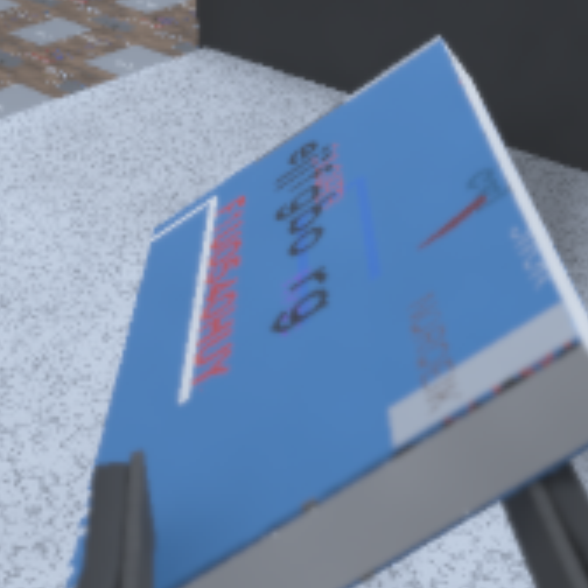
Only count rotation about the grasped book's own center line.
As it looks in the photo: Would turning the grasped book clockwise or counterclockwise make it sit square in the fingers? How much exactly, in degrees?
31° clockwise
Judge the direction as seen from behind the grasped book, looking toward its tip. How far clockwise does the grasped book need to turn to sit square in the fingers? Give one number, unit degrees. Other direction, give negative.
+31
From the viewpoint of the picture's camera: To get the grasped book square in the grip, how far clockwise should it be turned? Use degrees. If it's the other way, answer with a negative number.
+31
